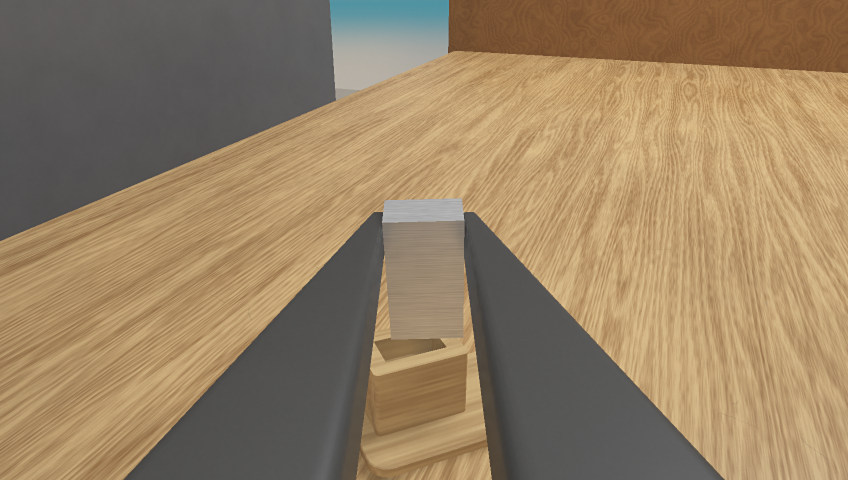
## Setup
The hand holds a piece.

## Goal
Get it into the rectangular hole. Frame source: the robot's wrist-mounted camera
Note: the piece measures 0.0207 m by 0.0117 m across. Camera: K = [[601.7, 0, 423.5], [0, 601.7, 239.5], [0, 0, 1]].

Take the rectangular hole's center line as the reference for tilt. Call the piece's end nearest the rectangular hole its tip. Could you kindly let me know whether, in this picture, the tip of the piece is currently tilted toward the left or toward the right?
The tip is tilted toward the right.
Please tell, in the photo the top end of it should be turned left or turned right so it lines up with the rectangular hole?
right
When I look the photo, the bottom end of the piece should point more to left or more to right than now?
left
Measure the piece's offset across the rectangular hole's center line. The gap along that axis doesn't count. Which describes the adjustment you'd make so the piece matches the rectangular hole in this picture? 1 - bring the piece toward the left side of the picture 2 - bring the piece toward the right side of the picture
1
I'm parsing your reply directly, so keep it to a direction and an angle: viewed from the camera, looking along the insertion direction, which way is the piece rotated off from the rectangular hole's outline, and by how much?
clockwise 23°
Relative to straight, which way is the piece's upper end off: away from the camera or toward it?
Its upper end is off toward the camera.
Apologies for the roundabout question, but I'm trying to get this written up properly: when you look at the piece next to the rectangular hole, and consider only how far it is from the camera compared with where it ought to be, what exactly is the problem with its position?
It's too close to the camera
